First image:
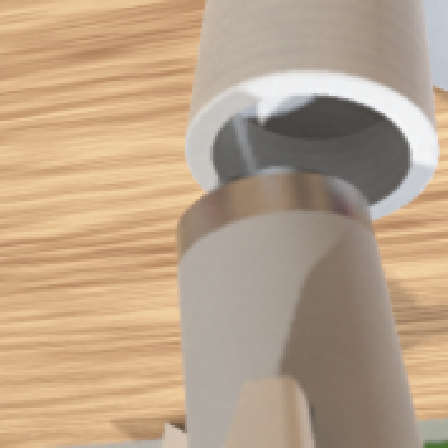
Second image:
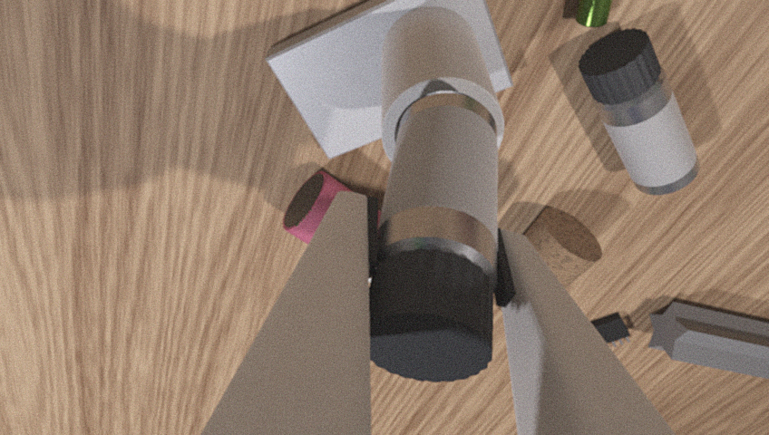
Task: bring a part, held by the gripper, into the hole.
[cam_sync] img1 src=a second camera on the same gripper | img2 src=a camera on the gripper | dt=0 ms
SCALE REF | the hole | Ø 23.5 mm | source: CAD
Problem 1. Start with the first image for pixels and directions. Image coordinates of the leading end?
(271, 211)
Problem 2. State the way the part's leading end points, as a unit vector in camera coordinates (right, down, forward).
[-0.15, -0.74, 0.66]
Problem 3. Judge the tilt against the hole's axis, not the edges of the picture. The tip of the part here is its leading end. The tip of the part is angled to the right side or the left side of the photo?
It is angled to the left side.
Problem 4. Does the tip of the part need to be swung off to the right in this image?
Yes.
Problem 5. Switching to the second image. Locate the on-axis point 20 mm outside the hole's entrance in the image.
(450, 184)
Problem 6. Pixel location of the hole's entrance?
(442, 134)
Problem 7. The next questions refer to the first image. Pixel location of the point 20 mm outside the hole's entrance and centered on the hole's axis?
(307, 316)
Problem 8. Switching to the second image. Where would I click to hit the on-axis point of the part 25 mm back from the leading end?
(439, 206)
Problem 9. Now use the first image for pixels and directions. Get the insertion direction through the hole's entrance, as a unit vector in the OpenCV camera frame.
[0.02, -0.70, 0.71]
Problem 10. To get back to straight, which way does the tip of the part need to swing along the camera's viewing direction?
Away from the camera
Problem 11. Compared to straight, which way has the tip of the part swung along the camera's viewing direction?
Toward the camera
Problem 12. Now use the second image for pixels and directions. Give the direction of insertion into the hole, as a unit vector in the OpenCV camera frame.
[-0.01, -0.65, 0.76]
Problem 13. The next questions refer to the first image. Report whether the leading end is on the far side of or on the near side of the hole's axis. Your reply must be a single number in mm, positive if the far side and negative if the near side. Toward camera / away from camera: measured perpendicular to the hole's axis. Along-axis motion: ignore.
2.5
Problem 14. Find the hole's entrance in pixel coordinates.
(311, 160)
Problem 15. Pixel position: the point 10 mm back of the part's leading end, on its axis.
(282, 291)
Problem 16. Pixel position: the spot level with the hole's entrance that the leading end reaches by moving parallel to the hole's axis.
(273, 171)
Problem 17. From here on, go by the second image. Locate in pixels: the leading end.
(448, 129)
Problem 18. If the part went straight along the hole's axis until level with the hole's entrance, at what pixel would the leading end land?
(445, 116)
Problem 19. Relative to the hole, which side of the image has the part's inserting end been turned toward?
Right
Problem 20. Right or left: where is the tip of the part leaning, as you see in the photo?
right
